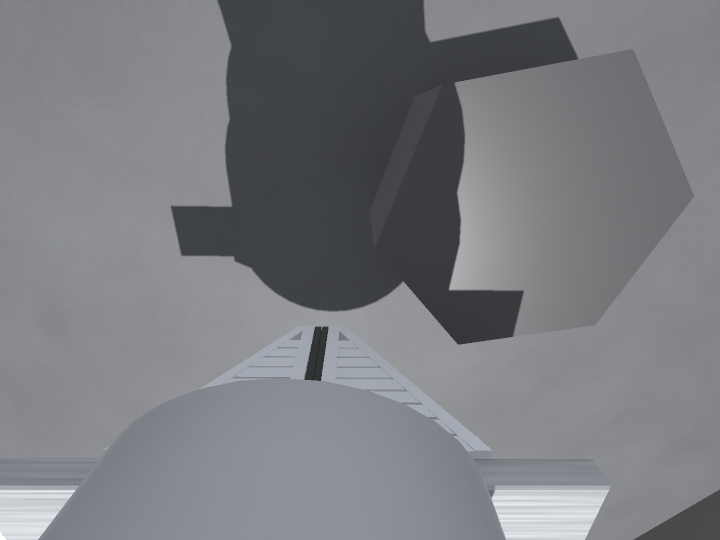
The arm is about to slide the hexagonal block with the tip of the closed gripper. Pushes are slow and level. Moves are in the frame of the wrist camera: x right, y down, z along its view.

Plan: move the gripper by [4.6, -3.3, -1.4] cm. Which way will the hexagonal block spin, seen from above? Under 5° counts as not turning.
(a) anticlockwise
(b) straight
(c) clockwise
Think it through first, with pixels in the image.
The push goes from [322, 348] to [478, 244].
In the image, it goes mostly right.
The center of mass is at [500, 205]. Projected to the push's height, it's at [521, 217].
The push's line passes through the center of mass.
Pushing right, through the center of mass, slides it with almost no turn.
Answer: b

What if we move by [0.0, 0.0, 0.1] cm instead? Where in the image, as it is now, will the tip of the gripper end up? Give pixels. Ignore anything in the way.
[324, 347]

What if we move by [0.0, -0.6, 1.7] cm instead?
[327, 321]

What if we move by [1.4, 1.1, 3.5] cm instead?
[365, 353]

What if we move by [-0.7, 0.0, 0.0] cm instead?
[300, 348]

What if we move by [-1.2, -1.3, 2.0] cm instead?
[297, 302]

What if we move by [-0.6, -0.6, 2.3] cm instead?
[313, 320]
